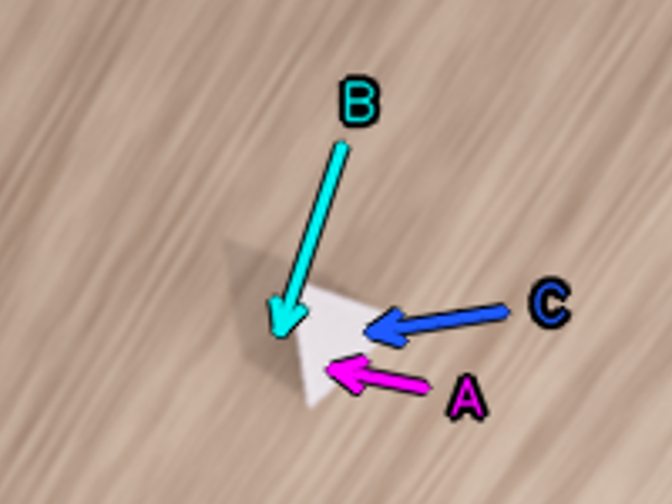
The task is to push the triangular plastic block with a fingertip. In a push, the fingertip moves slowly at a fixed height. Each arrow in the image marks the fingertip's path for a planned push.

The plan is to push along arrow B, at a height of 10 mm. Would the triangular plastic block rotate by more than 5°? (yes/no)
yes
